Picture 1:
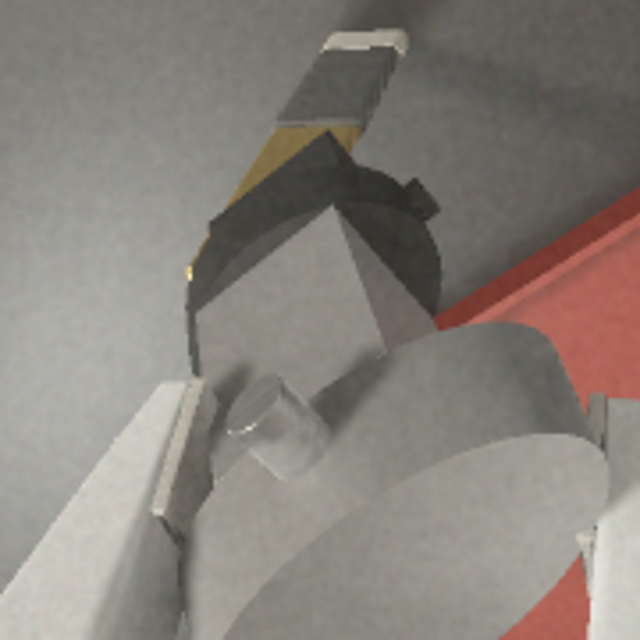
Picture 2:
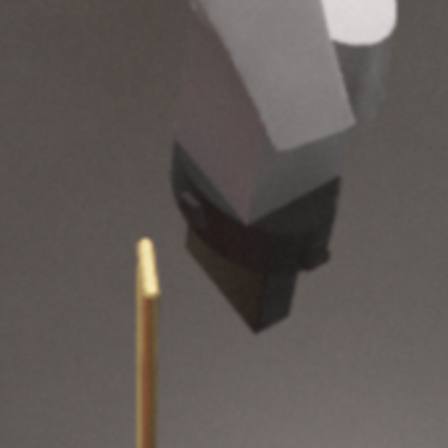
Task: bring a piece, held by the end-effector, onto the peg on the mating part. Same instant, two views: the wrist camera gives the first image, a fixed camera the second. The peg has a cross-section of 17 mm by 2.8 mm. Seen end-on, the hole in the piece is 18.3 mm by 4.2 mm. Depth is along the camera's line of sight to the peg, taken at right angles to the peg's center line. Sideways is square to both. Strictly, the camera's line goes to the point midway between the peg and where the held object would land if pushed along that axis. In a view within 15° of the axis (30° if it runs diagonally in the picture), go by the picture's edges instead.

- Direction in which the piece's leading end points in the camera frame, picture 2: [-0.07, 0.60, 0.80]
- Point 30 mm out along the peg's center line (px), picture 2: (149, 126)
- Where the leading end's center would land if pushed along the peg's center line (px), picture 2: (235, 298)
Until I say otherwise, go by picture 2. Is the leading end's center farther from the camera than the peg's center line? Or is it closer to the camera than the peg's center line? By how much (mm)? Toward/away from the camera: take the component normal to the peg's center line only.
Closer, 8.9 mm
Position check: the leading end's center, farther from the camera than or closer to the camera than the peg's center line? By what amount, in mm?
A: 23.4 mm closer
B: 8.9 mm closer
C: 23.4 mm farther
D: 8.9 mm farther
B
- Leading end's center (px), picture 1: (283, 195)
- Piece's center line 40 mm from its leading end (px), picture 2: (259, 144)
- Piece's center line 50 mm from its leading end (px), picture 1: (332, 375)
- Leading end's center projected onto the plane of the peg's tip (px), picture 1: (289, 183)
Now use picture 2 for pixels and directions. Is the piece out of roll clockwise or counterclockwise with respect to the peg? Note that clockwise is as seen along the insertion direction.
Counterclockwise
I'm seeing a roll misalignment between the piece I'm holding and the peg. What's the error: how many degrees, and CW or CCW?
30° CCW
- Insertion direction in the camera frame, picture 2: [-0.01, 0.83, 0.55]
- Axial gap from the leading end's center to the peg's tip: 3.9 mm
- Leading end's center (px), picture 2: (236, 281)
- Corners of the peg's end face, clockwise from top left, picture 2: (141, 240), (149, 240), (155, 291), (147, 291)
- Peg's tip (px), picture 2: (148, 265)
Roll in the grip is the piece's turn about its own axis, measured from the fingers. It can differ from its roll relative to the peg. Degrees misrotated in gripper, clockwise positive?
-31°
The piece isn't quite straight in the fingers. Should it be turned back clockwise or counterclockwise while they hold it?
It should be turned back clockwise, 31 degrees.
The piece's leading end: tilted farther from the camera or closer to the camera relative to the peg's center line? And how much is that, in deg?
Farther, 19°
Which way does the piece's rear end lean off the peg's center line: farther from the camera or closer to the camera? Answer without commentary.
Closer
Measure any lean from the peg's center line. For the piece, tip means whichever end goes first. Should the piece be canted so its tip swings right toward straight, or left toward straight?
Right
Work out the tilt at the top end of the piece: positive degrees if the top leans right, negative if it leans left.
+4°
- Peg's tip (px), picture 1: (237, 276)
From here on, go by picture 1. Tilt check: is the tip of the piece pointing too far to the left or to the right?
left
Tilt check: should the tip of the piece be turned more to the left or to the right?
right
